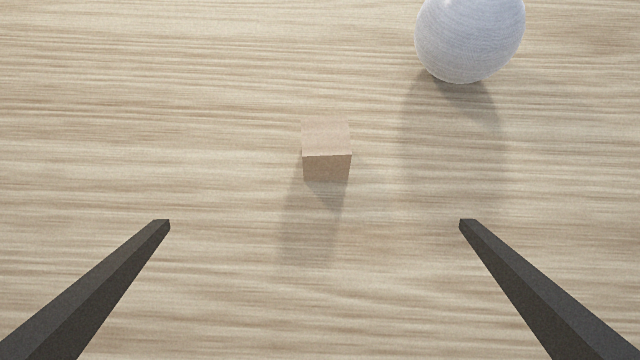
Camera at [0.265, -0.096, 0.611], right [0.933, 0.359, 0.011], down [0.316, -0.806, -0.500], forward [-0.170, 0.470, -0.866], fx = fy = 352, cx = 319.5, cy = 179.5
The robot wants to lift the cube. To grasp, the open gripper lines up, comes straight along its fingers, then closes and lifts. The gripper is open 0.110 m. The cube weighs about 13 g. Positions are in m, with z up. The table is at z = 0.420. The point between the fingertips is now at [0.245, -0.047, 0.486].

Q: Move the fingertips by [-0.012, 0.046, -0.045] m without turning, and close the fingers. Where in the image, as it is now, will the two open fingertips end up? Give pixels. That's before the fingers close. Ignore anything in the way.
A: [227, 176] and [424, 176]

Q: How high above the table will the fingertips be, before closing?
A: 0.021 m

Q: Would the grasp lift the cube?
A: No
